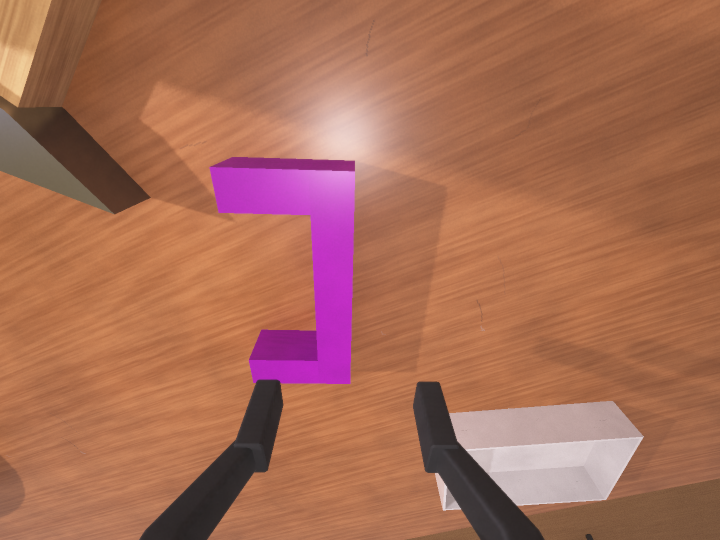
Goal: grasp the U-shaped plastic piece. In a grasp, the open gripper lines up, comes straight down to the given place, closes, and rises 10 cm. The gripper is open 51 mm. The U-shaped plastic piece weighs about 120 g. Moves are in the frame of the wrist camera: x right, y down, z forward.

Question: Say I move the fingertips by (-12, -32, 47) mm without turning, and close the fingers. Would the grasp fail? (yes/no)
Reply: yes

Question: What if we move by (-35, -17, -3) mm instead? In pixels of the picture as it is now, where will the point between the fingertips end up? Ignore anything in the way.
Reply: (254, 351)

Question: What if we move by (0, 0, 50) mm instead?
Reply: (352, 355)
